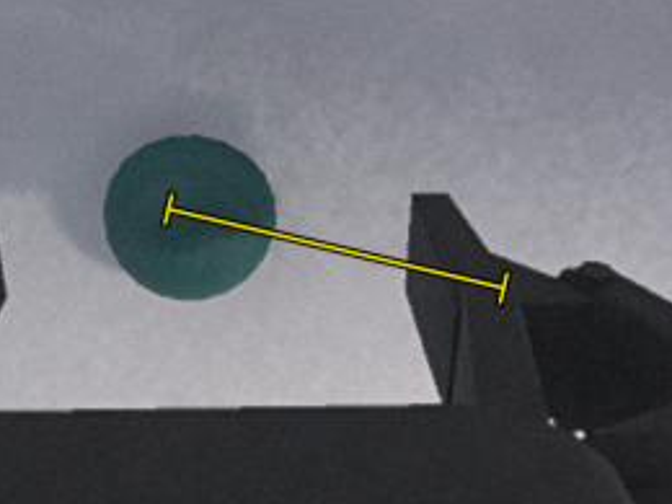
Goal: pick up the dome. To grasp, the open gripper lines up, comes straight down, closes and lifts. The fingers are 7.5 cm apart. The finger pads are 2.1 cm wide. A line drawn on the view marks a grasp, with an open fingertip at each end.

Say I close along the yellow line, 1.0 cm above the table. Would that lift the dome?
No
